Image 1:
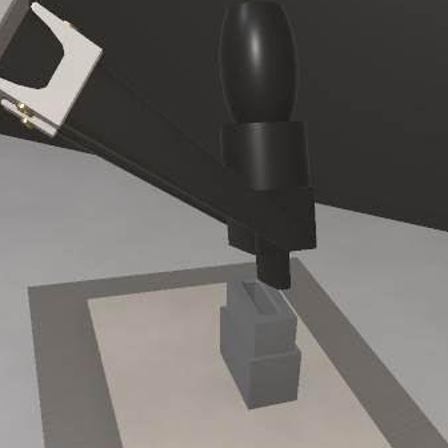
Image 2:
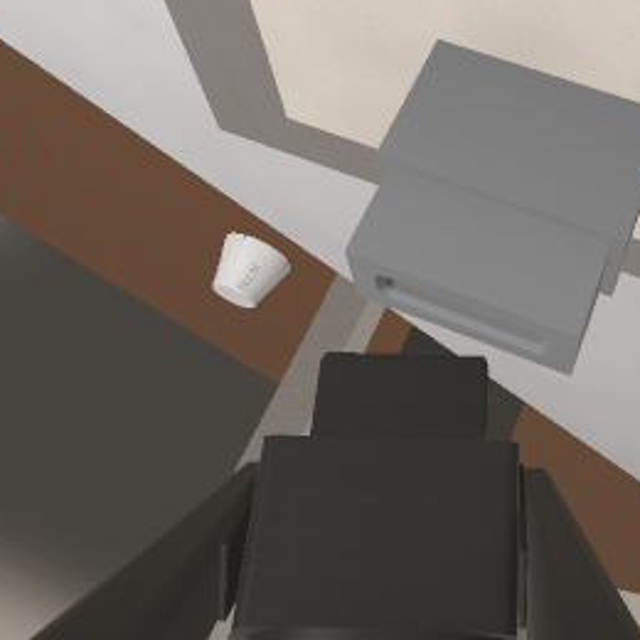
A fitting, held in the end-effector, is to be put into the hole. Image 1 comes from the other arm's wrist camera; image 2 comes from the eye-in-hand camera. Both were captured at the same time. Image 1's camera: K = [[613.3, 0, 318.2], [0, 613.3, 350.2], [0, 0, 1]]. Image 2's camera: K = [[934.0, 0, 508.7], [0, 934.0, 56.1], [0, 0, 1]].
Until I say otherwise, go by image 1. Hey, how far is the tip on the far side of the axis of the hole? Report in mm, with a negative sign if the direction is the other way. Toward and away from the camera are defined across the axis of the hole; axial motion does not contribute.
-3.7
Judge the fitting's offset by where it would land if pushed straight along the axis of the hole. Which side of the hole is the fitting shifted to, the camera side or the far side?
The camera side, 3.7 mm.
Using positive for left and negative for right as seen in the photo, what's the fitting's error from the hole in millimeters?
-4.3 mm
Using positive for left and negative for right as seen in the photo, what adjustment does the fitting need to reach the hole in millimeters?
+4.3 mm
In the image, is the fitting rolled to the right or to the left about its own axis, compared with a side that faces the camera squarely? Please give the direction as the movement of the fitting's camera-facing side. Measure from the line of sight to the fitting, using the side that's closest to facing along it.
right
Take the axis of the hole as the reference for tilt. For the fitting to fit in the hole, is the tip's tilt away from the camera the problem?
No
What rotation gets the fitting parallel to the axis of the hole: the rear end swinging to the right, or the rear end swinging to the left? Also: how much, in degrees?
right, 7 deg
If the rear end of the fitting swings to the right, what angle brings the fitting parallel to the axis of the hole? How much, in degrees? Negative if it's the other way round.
+7
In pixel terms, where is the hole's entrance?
(260, 296)
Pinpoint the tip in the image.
(273, 284)
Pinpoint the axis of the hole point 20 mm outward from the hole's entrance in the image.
(263, 247)
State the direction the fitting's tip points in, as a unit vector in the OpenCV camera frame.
[0.04, 0.95, 0.31]
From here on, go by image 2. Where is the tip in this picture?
(406, 359)
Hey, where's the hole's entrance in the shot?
(460, 314)
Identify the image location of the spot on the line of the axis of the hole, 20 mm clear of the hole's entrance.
(400, 455)
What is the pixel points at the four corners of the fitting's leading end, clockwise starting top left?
(324, 351), (485, 355), (485, 367), (329, 363)
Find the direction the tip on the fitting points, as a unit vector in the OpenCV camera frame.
[0.02, -0.80, 0.60]
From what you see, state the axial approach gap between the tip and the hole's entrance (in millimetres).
7.7 mm
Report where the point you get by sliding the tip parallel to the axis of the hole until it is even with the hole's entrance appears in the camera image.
(428, 309)
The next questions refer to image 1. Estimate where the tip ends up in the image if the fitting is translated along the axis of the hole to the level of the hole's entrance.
(272, 302)
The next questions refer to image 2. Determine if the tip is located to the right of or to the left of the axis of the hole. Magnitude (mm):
left, 4.4 mm
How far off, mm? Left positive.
4.4 mm
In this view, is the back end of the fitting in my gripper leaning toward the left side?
No
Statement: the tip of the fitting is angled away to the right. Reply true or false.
false
